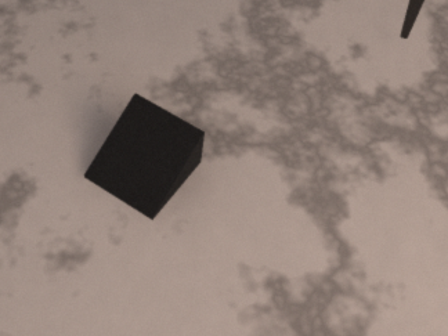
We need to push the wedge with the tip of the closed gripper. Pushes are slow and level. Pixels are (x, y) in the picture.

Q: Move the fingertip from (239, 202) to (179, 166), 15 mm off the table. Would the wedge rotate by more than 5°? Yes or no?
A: No
